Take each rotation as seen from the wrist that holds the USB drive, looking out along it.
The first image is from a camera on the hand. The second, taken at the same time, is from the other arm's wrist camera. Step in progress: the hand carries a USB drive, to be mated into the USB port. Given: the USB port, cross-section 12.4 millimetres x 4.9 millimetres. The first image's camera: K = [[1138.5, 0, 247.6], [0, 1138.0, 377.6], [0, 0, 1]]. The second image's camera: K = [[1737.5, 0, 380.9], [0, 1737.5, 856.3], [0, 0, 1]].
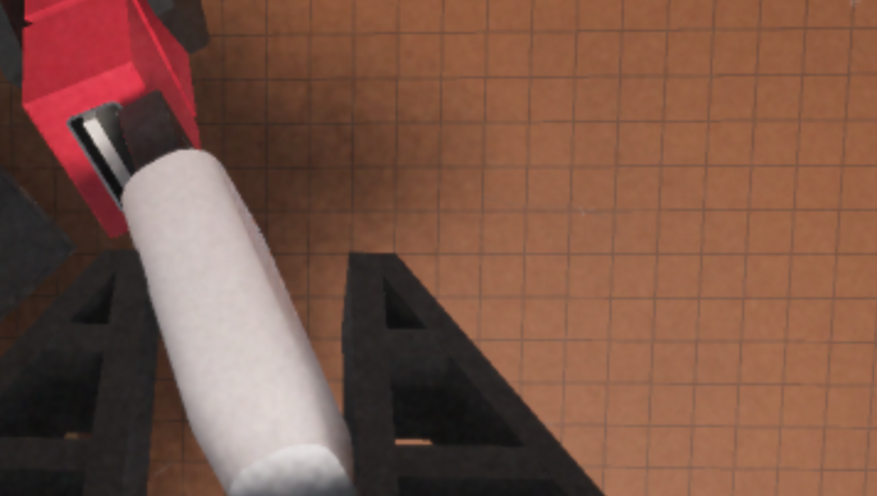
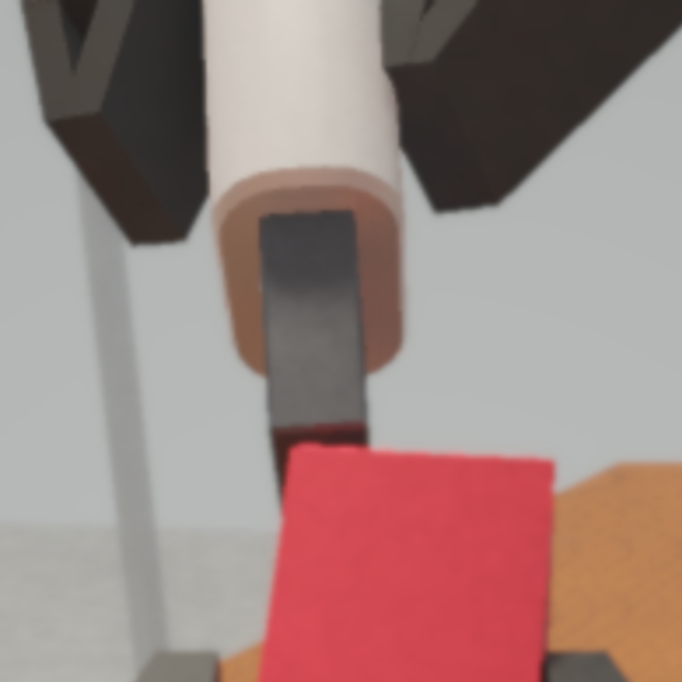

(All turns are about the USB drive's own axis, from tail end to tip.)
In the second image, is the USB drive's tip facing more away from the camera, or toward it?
Toward
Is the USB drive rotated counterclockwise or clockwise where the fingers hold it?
Counterclockwise
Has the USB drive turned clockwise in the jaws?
No
